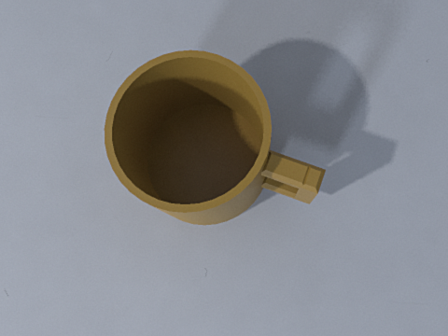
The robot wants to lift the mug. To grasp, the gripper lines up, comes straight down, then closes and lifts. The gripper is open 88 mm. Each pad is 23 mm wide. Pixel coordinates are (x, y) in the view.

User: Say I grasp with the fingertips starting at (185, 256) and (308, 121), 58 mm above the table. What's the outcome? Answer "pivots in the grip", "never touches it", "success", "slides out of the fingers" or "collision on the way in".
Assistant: success
